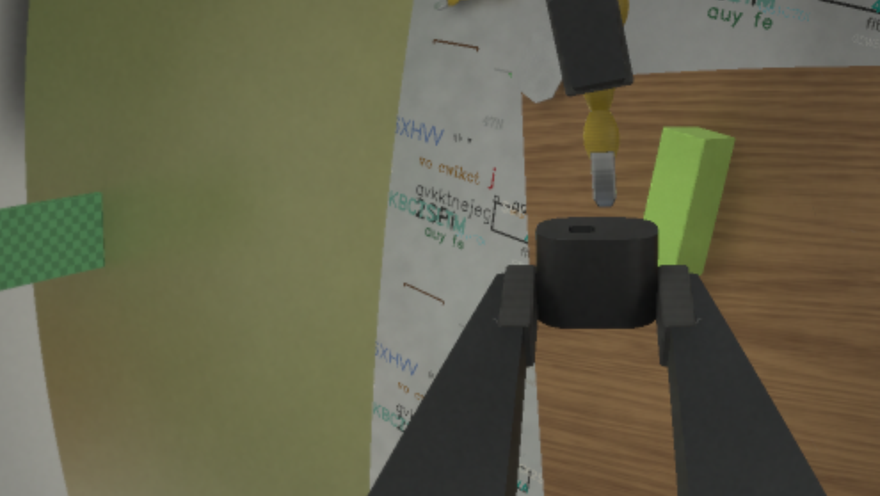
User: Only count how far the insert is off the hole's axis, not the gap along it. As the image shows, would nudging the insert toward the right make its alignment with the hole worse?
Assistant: Yes
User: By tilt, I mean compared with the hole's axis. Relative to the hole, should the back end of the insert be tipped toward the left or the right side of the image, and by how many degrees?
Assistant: Toward the right side, 3 degrees
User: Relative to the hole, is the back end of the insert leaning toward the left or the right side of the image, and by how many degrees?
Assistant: Toward the left side, 3 degrees
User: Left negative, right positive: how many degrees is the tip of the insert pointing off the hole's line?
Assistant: 3°
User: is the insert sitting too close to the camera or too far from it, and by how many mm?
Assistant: too close to the camera, 3.2 mm
